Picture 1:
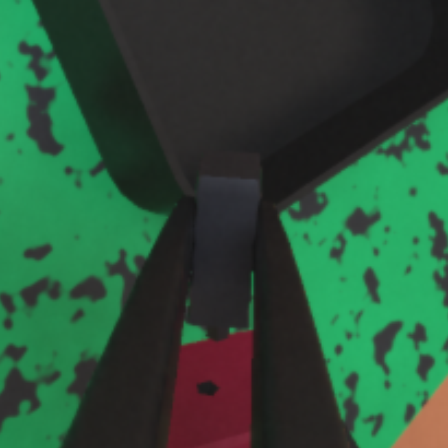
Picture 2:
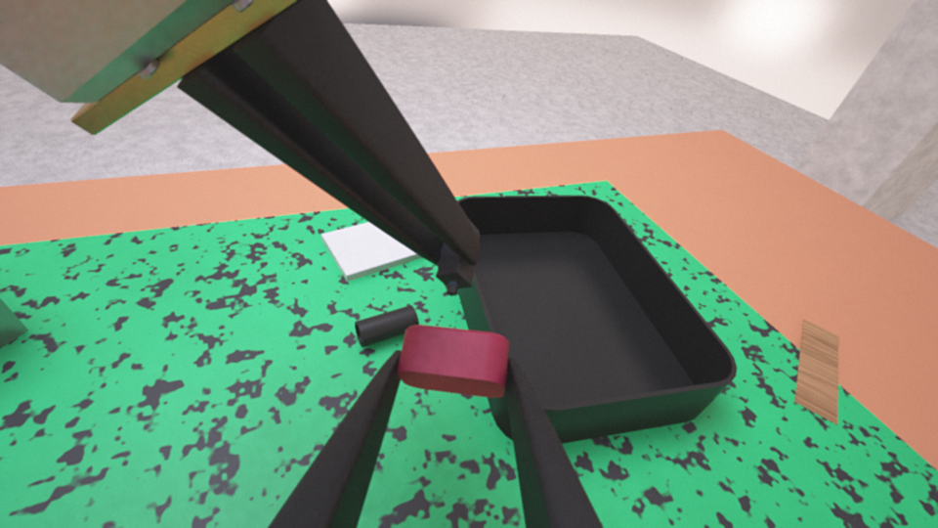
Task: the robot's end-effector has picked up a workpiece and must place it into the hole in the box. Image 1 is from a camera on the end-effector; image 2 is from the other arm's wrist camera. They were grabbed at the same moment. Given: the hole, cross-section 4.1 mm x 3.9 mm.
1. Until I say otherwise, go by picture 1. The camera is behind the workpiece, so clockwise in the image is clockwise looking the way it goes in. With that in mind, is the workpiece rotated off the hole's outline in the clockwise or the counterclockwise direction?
It's rotated off in the clockwise direction.
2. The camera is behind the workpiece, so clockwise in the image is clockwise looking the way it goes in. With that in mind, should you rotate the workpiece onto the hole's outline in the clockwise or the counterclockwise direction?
Rotate it in the counterclockwise direction.
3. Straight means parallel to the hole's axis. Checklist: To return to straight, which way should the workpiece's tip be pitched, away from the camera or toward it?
The tip should be pitched 2° away from the camera.
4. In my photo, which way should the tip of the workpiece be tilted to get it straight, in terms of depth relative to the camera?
Away from the camera
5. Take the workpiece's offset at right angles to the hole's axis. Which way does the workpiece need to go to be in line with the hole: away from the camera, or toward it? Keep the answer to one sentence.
It needs to go away from the camera.
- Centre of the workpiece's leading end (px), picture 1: (217, 335)
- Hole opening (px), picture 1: (207, 388)
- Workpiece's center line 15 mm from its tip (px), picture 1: (223, 251)
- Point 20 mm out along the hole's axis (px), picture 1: (215, 286)
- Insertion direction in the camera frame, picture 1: [-0.08, 0.96, 0.27]
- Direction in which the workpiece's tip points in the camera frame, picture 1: [-0.08, 0.97, 0.24]
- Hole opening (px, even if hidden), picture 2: (452, 339)
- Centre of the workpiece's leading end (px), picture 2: (451, 294)
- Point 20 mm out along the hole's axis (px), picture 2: (460, 289)
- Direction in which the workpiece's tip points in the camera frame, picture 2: [-0.14, 0.86, -0.49]
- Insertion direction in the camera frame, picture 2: [-0.13, 0.88, -0.47]
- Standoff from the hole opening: 15.0 mm
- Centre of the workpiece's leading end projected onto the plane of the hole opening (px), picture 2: (445, 333)
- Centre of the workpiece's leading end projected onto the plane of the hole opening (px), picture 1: (211, 413)
